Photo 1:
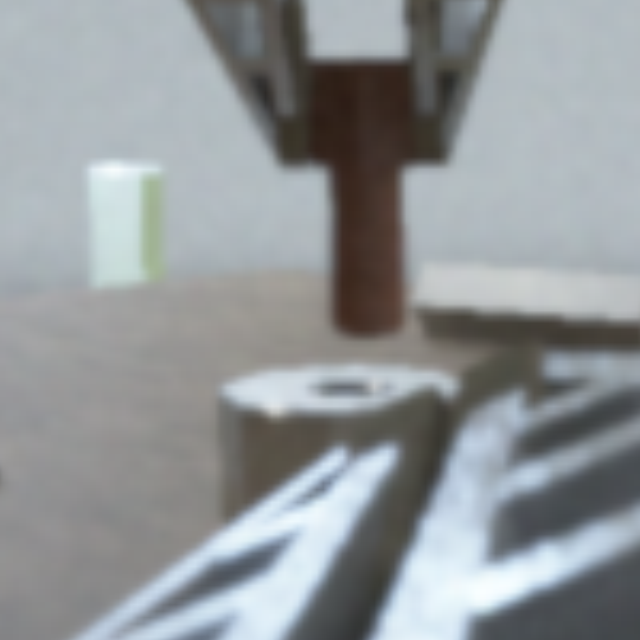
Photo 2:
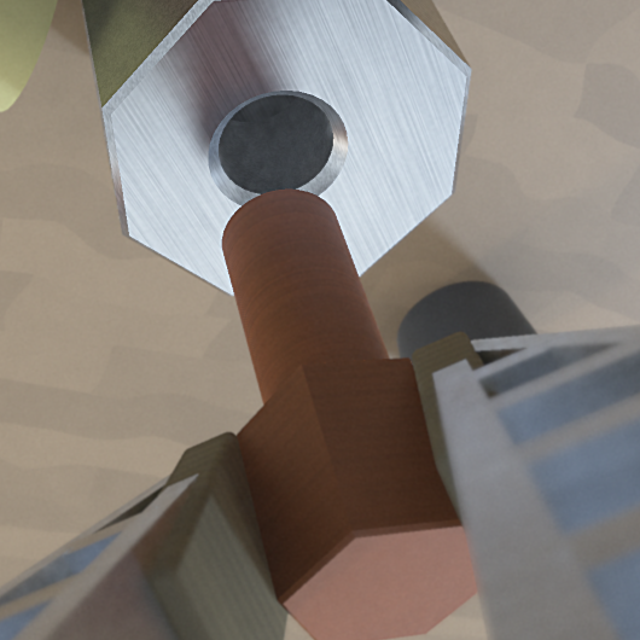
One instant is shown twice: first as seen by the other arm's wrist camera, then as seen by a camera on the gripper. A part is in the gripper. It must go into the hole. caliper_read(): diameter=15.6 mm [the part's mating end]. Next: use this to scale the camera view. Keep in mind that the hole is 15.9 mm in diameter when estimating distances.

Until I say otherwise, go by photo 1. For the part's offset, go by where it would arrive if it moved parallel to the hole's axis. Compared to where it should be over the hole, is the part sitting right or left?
right
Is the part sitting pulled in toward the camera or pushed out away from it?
Pushed out away from the camera, 2.4 mm.
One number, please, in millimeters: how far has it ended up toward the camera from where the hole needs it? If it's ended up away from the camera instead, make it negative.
-2.4 mm
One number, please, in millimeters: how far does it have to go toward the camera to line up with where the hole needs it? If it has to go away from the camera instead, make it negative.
+2.4 mm
